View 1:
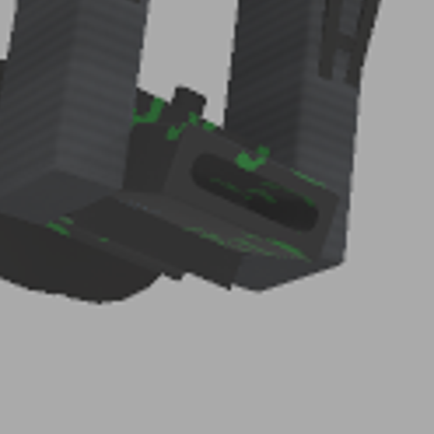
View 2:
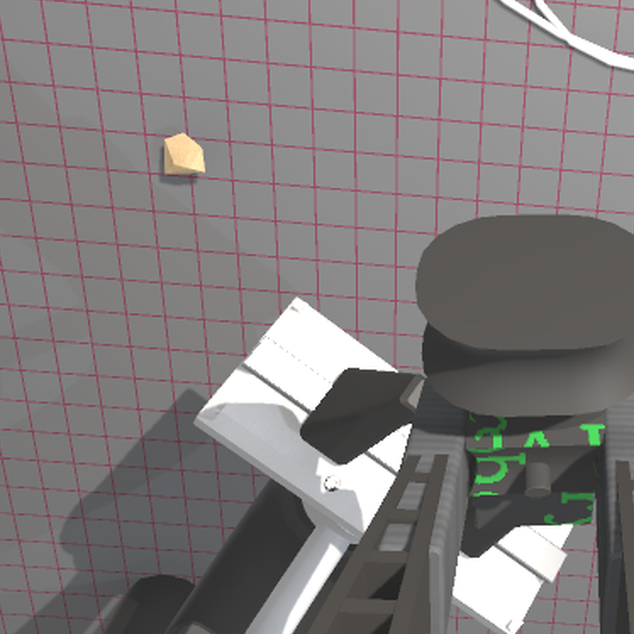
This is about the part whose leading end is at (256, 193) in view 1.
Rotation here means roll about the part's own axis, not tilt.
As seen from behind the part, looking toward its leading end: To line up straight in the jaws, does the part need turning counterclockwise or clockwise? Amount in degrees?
5° clockwise
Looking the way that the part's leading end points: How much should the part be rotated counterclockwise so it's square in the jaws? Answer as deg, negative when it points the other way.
-5
